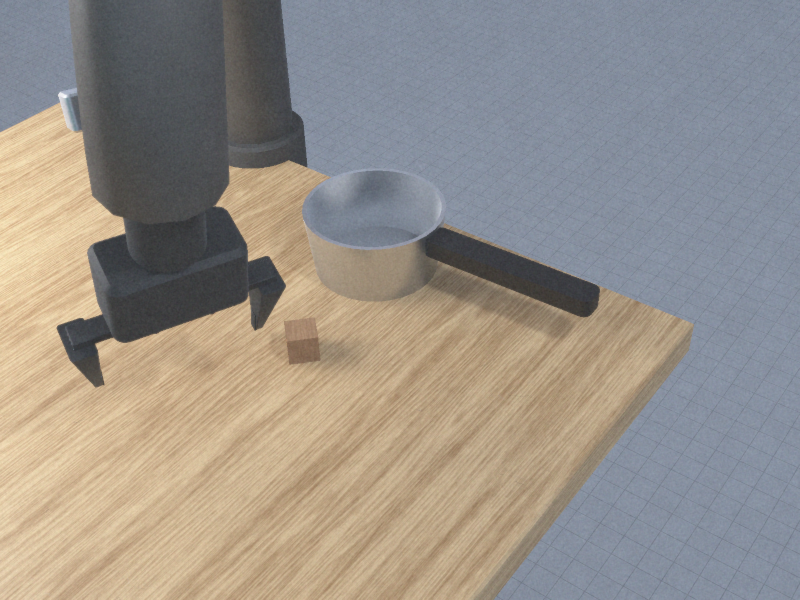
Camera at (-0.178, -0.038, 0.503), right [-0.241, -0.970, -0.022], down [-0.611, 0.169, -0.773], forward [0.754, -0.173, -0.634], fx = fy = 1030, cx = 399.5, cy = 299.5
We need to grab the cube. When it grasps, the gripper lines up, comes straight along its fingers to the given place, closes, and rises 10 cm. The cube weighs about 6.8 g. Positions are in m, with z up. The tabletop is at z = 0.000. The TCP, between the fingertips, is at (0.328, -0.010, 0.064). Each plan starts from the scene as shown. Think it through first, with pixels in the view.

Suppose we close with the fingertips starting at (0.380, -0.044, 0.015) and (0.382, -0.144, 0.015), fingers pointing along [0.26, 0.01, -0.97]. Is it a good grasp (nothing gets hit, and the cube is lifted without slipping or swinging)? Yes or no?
Open fingertips: (232, 349) and (369, 323)
Their height above the table: 0.015 m
Way in: clear.
The fingers overlap it by 0.008 m from their tips.
Width at the pads: 0.022 m
Once gripped, the pads press on it about 5° from head-on.
Weight: about 6.8 g
Center of mass: (302, 340)
The pads can hold that.
Answer: Yes

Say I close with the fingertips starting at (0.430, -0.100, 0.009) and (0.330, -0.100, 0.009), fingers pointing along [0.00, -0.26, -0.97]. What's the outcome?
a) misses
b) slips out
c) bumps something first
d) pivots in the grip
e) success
Open fingertips: (299, 299) and (324, 388)
Their height above the table: 0.009 m
Way in: clear.
The fingers overlap it by 0.015 m from their tips.
Width at the pads: 0.022 m
Once gripped, the pads press on it head-on.
Weight: about 6.8 g
Center of mass: (302, 340)
The pads can hold that.
Answer: e
